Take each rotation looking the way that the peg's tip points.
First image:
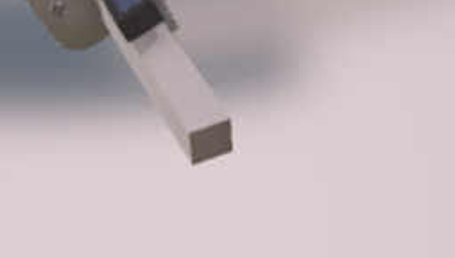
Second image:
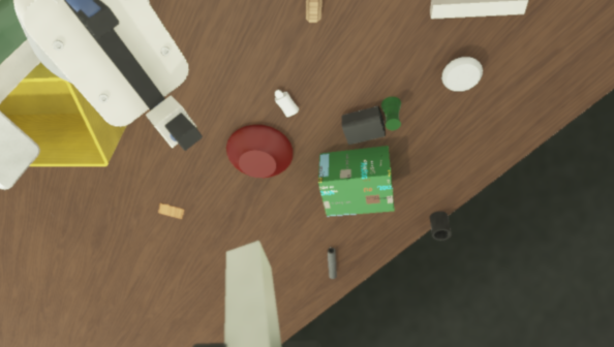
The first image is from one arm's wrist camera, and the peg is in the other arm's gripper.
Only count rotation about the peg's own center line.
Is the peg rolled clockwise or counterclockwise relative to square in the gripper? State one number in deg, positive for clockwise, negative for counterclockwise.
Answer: -20

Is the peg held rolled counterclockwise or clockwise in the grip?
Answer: Counterclockwise
